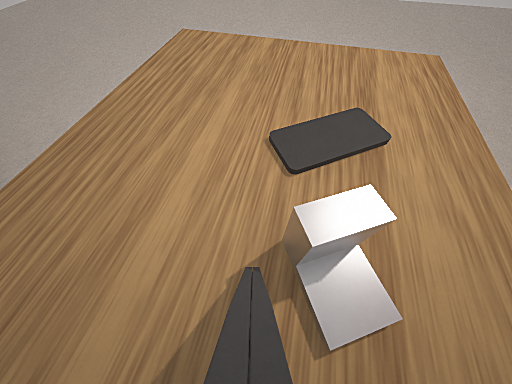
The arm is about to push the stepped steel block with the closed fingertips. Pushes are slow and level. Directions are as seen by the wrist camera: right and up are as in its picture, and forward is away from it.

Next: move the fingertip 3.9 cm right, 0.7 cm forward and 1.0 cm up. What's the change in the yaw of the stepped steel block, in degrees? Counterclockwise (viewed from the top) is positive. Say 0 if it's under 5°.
0

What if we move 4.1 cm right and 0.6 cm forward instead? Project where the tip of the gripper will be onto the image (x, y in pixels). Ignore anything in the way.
(305, 274)

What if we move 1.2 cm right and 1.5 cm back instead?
(270, 287)
